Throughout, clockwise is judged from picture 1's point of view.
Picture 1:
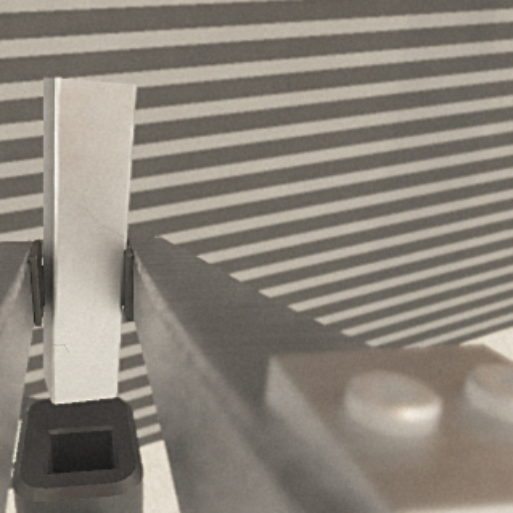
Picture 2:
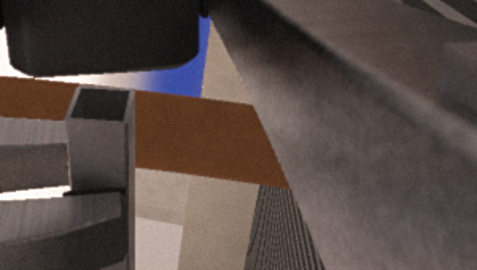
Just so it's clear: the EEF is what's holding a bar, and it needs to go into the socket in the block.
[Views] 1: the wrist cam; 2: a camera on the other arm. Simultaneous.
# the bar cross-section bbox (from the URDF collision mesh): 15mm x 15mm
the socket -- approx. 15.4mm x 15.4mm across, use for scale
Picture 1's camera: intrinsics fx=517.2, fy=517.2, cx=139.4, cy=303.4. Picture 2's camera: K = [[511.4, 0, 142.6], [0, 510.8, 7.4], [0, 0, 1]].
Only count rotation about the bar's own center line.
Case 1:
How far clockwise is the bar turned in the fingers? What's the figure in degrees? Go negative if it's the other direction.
-11
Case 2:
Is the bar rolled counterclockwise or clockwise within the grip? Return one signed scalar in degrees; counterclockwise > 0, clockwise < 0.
11
